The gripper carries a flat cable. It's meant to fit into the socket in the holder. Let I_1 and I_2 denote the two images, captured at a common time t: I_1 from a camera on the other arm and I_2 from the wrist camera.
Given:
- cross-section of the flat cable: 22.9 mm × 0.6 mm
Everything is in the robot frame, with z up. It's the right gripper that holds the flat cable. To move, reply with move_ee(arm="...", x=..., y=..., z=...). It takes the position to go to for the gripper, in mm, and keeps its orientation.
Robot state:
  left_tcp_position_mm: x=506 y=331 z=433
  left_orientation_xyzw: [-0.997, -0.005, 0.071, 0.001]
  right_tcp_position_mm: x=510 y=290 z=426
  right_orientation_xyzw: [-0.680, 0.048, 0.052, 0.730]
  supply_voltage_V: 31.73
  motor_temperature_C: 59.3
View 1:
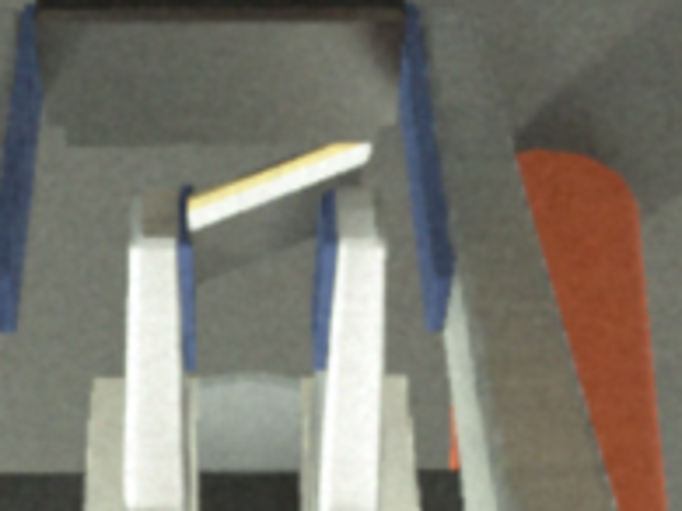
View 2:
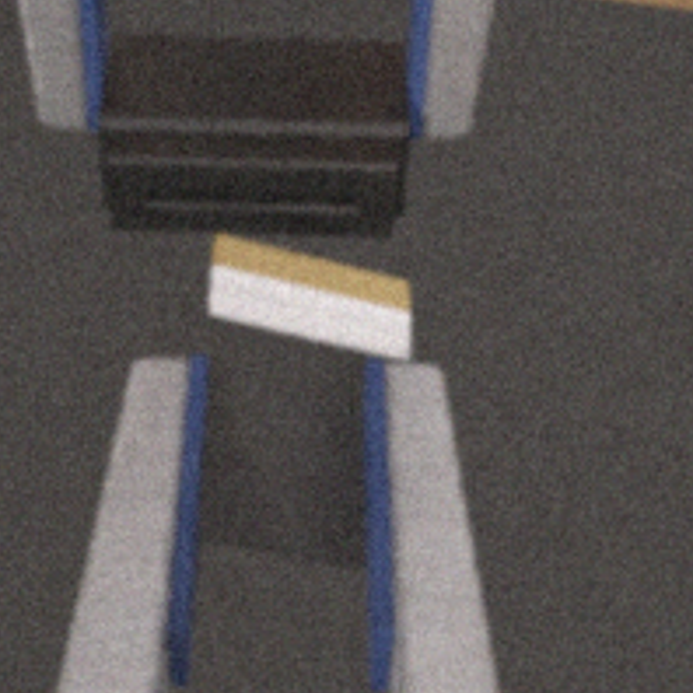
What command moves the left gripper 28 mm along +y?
move_ee(arm="left", x=506, y=359, z=433)
